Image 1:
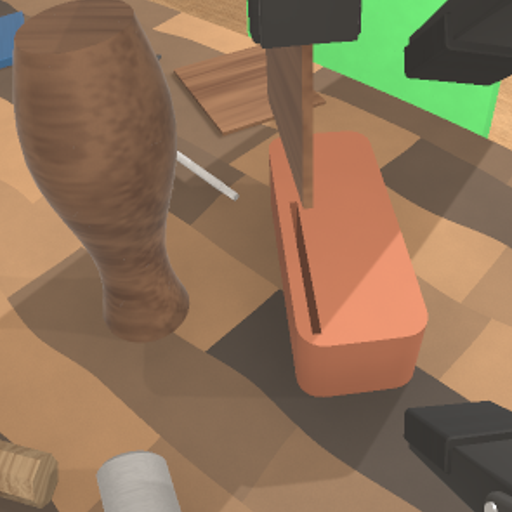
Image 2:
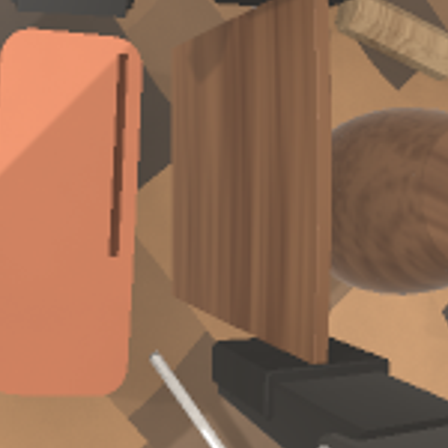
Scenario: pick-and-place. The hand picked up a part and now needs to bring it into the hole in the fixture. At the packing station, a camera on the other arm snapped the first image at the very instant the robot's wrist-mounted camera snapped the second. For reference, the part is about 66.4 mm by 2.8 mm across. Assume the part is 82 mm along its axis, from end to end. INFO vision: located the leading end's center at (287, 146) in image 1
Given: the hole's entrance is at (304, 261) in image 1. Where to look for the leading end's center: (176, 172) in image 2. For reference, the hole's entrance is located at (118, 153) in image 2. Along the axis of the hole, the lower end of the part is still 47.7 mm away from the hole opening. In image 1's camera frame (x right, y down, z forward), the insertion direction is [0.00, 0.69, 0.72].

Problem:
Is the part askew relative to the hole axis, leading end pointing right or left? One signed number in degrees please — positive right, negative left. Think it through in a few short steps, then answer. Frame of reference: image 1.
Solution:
Leading end at (287, 146)
30 mm back along its center line: (285, 65)
If it were straight, that would be at (286, 68)
The difference has a component of 1.0 px left
At about 3.3 px/mm, that's 1.0 / 3.3 = 0.3 mm
Its back end leans asin(0.3 / 30) = 1° that way, so its leading end points right
So: 1

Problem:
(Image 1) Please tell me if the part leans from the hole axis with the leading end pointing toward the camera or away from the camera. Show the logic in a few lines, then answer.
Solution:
Leading end at (287, 146)
30 mm back along its center line: (285, 65)
If it were straight, that would be at (286, 68)
The difference has a component of 3.3 px away from the camera
At about 1.64 px/mm, that's 3.3 / 1.64 = 2.0 mm
Its back end leans asin(2.0 / 30) = 4° that way, so its leading end points toward the camera
So: Toward

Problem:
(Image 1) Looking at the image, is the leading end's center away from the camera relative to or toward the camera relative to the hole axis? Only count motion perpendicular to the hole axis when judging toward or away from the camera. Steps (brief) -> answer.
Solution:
Image 1: leading end at (287, 146), hole at (304, 261)
Image 2: leading end at (176, 172), hole at (118, 153)
Let g be the gap along the axis, d the offset away from image 1's camera, and s the offset to the right in image 1
s ≈ -5.6 mm
In image 1 it looks 38.0 mm out along the axis: 0.67 g + 0.74 d + 0.01 s = 38.0
In image 2 it looks 10.0 mm across the axis (down is positive): 0.86 d - 0.51 s = 10.0
Solving: g = 47.6 mm, d = 8.3 mm
So: Away

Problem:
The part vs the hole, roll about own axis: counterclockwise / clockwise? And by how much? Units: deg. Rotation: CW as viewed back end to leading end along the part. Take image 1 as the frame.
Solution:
Counterclockwise, 4°

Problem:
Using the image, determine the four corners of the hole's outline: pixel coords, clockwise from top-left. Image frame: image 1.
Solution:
(289, 202), (296, 201), (321, 333), (312, 334)

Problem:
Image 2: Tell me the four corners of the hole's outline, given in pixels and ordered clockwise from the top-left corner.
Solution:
(118, 53), (127, 53), (118, 256), (108, 256)

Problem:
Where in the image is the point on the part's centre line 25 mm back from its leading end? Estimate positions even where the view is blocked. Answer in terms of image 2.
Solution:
(209, 172)

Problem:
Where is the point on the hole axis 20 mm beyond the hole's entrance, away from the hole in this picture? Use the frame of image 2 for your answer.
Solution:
(134, 147)

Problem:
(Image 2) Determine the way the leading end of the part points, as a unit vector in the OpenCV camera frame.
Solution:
[-0.19, 0.00, 0.98]

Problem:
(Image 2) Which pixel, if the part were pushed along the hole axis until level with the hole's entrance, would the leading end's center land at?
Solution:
(130, 181)

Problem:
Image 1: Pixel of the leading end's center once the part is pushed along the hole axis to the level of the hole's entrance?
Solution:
(289, 245)

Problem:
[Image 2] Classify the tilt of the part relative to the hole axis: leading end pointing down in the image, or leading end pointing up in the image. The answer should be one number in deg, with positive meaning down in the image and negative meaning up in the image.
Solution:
-4

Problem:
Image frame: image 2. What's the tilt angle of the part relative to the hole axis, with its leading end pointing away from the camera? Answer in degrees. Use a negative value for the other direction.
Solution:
1

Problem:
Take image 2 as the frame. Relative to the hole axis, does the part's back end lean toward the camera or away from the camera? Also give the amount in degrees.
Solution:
Toward, 1°
